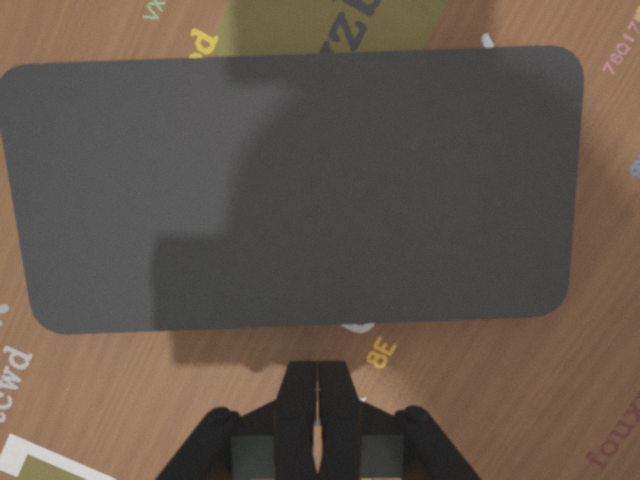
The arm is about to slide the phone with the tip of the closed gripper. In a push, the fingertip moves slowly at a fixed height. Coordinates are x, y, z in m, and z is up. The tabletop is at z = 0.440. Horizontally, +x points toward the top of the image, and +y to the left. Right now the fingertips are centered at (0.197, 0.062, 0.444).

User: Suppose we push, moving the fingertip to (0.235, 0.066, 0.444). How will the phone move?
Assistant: It slides along with almost no turn.

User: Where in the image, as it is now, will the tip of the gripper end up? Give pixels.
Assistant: (303, 249)

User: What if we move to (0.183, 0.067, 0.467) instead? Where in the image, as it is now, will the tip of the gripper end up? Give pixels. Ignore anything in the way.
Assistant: (297, 478)

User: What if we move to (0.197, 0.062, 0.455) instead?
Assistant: (317, 396)

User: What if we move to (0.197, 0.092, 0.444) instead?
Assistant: (214, 377)
